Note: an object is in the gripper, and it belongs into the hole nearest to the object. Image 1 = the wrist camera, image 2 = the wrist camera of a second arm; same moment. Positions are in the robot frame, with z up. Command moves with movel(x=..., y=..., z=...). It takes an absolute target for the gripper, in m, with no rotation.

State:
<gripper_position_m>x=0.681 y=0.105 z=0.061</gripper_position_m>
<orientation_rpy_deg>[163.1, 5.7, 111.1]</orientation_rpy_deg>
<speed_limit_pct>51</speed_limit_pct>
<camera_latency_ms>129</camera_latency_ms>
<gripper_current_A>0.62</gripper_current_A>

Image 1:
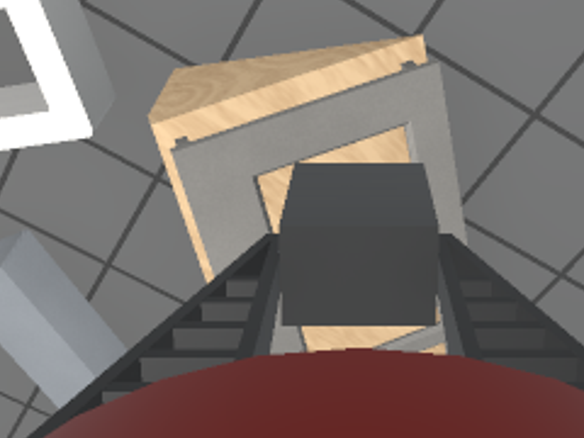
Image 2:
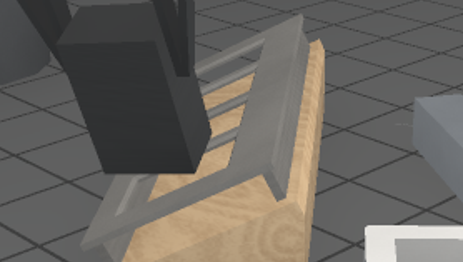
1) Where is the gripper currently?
x=0.681 y=0.105 z=0.061
